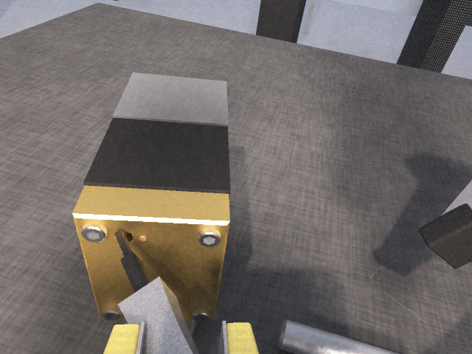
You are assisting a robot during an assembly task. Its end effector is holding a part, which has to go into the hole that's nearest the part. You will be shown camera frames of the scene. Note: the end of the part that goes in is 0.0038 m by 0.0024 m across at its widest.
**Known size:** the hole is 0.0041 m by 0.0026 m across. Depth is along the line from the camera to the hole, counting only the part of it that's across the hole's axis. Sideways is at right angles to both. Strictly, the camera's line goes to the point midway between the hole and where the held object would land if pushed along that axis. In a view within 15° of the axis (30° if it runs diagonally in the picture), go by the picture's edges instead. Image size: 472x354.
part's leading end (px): (119, 234)
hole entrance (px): (128, 237)
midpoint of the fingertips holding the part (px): (183, 341)
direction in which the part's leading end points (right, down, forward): [-0.51, -0.53, 0.67]
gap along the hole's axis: 1.6 mm
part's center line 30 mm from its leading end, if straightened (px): (89, 343)
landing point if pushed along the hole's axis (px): (121, 230)

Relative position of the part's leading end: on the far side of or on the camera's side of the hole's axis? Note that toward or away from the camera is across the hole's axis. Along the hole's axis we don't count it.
camera's side

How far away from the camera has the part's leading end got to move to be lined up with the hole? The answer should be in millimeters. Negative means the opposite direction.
2.4

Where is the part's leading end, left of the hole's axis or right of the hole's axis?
left

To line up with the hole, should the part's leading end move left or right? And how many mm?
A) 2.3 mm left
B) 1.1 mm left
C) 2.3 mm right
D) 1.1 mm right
C

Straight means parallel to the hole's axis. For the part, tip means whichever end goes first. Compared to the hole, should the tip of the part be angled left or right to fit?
Right.

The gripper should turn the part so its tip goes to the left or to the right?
So the tip goes to the right.

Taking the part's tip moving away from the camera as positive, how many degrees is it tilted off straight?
12°

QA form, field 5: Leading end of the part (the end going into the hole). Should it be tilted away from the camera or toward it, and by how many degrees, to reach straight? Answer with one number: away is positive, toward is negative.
-12°

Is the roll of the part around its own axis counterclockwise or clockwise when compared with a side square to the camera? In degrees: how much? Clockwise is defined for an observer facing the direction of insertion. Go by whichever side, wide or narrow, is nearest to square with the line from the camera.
Can't tell exactly from this view: probably between 8 deg clockwise and 20 deg counterclockwise. I'd look again from closer, or from another side.

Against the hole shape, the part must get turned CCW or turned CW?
CW

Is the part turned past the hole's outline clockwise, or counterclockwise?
counterclockwise
